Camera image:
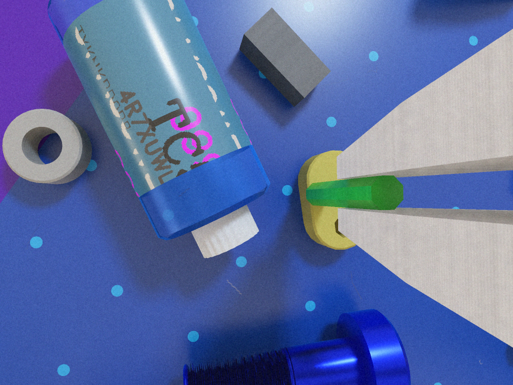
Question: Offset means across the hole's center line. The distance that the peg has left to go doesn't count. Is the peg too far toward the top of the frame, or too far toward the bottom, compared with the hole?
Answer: Too far toward the top

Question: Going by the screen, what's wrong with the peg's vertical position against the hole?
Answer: It's high

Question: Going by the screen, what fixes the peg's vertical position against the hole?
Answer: Bring it lower

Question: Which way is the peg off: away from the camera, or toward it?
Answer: toward

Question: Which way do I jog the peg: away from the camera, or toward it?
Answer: away
